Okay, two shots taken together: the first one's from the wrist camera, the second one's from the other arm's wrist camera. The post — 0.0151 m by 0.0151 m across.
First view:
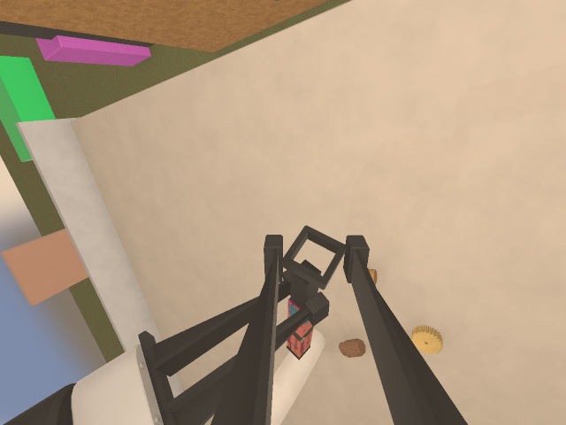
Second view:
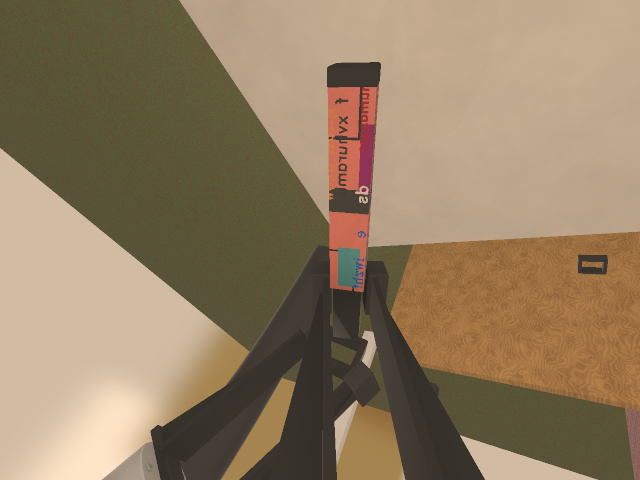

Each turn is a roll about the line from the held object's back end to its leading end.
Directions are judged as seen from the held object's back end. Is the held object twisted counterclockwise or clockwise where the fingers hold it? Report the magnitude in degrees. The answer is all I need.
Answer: 31° clockwise
